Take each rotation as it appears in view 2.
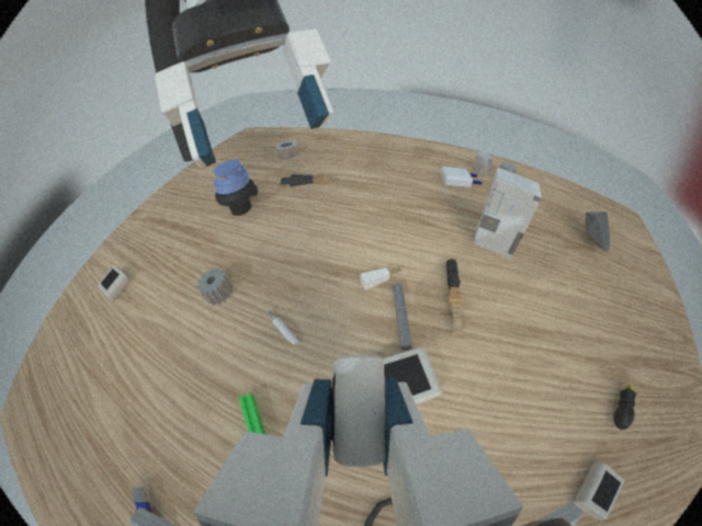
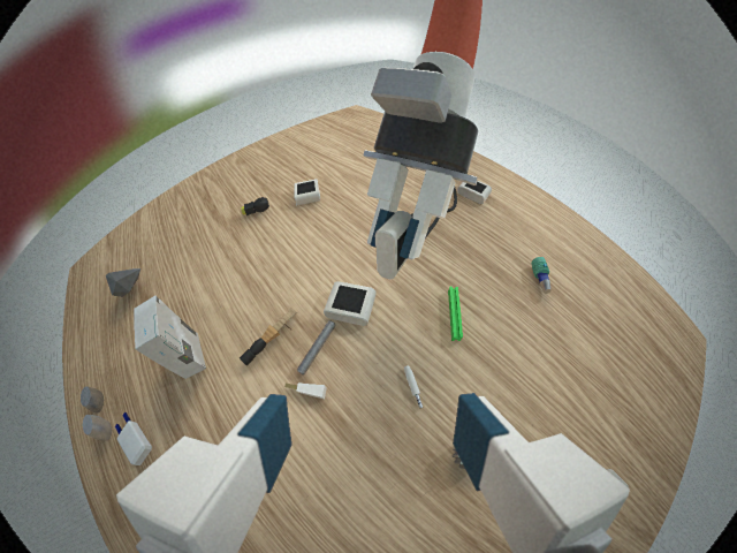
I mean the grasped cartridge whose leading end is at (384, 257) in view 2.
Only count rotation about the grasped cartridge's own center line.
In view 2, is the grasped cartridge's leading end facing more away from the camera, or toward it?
Toward

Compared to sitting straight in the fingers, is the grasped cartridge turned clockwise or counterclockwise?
Counterclockwise
